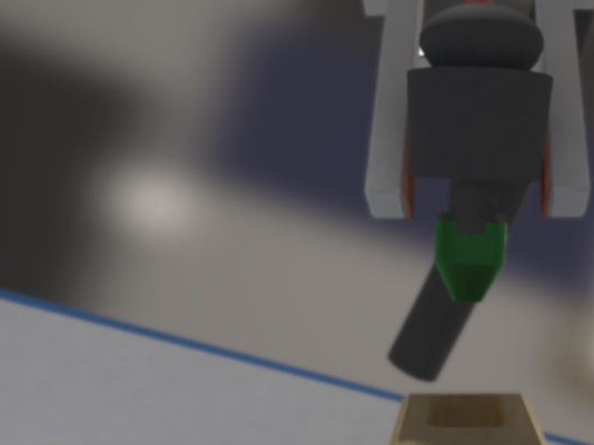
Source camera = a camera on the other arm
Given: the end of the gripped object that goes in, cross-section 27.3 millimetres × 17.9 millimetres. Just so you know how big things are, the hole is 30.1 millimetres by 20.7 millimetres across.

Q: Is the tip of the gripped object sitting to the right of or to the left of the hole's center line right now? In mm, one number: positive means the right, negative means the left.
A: 0.4
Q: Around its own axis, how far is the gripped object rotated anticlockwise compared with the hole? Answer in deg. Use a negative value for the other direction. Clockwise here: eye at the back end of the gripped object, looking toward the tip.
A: -3.2
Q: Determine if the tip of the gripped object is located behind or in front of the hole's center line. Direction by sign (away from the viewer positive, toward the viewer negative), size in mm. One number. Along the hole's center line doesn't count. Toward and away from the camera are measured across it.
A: 9.5
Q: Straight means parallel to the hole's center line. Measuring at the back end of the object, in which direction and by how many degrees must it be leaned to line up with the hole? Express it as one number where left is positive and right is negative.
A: +3.1°
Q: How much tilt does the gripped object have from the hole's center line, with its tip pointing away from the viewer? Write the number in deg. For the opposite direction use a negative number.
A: 6.2
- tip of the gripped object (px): [468, 297]
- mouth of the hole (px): [467, 409]
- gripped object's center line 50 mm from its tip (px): [478, 110]
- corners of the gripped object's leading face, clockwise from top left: [455, 292], [482, 294], [481, 302], [453, 301]
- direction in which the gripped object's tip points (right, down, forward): [-0.05, 0.99, 0.13]
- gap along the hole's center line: 28.1 mm
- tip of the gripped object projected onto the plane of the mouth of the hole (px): [468, 399]
